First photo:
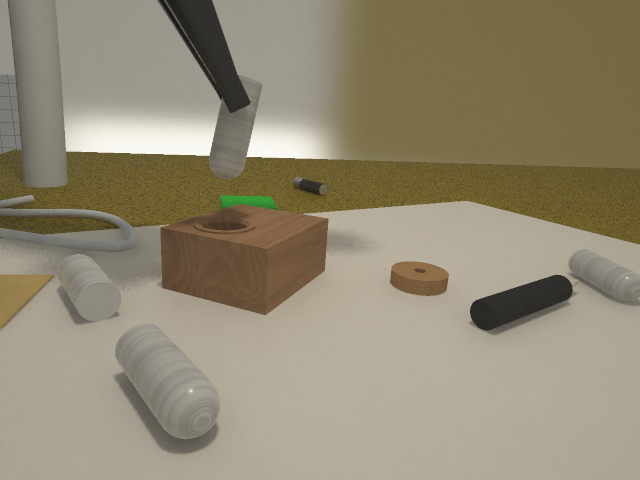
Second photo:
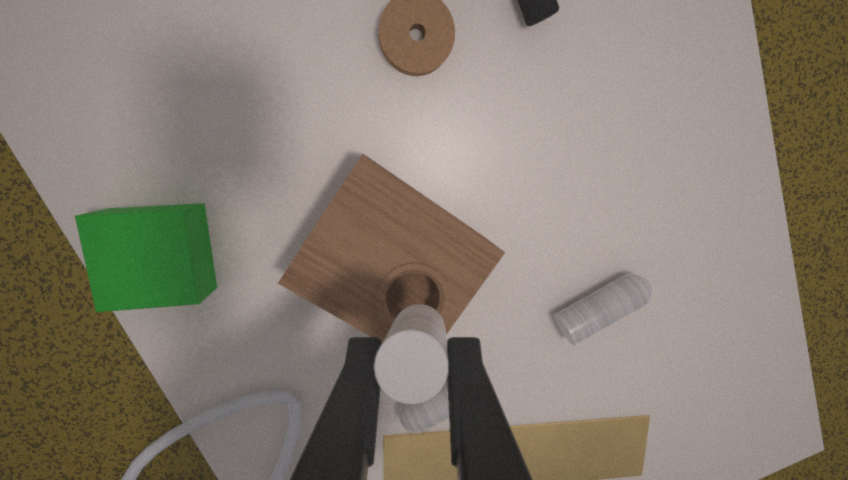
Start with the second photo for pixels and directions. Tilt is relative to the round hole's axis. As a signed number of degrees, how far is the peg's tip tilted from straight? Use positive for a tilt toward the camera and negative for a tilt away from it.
-14°
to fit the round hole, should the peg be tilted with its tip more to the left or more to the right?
left
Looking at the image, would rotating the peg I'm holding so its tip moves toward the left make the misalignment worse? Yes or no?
No
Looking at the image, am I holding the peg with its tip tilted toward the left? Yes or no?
No
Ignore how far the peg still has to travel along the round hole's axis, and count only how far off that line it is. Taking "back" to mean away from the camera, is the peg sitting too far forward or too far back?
too far back
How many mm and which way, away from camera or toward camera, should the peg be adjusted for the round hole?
1 mm toward the camera.
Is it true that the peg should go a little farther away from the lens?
No
